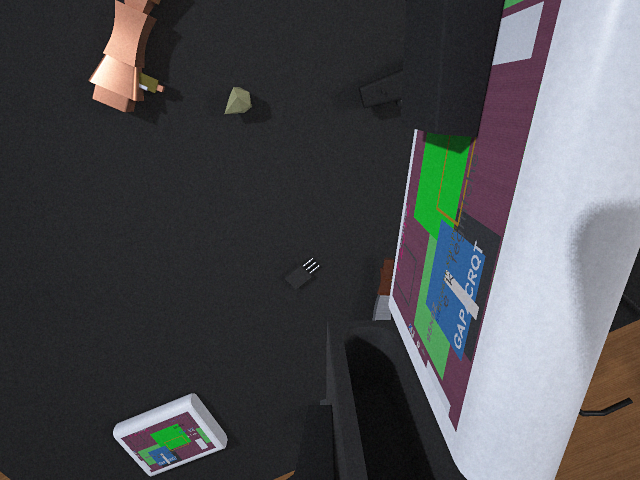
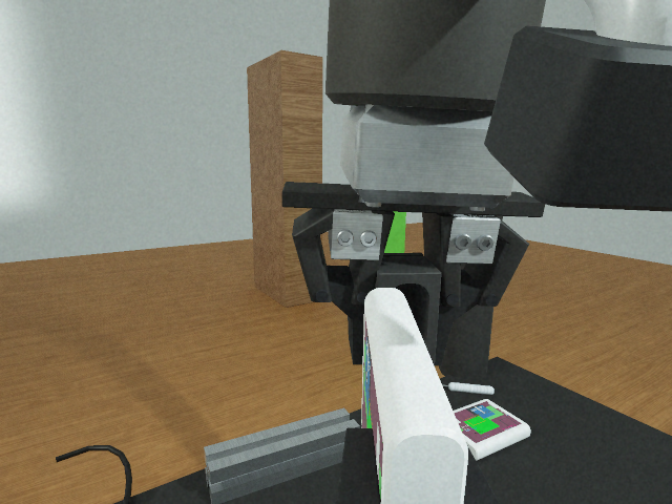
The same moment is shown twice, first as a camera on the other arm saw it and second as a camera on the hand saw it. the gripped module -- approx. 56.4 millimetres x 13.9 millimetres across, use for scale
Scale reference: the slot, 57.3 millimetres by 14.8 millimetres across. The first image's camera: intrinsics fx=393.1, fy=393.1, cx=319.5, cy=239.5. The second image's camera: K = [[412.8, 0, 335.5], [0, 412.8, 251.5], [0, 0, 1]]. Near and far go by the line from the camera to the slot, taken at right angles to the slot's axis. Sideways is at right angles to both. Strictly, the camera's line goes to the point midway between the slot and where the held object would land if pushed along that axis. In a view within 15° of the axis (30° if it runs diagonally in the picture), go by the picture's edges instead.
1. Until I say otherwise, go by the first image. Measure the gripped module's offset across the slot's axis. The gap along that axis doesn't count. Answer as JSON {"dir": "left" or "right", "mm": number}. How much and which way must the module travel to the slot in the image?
{"dir": "left", "mm": 10.8}
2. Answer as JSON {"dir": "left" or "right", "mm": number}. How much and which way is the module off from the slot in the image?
{"dir": "right", "mm": 10.8}
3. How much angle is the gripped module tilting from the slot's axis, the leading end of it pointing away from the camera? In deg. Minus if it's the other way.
-1
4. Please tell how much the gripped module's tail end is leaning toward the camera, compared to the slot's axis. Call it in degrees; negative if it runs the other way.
-1
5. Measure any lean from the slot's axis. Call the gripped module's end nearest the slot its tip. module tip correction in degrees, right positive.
4
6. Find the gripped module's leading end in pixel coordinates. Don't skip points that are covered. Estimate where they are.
(445, 368)
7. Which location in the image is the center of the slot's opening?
(388, 398)
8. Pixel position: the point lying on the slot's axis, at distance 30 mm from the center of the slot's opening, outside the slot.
(397, 270)
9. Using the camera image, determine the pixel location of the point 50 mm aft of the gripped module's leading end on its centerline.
(502, 106)
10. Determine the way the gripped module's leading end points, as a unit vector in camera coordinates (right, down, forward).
[-0.08, 0.94, 0.33]
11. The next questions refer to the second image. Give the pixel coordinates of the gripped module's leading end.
(382, 363)
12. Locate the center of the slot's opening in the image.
(406, 356)
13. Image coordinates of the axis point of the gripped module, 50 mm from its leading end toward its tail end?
(403, 476)
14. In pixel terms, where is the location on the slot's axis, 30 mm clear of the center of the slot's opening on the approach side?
(428, 406)
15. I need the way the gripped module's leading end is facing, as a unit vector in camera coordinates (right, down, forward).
[0.01, -0.25, 0.97]
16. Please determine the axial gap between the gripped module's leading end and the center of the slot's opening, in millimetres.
9.6 mm
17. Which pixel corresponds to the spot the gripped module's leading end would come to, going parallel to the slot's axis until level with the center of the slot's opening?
(378, 350)
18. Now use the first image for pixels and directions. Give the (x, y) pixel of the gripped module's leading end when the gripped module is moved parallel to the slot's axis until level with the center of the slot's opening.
(440, 407)
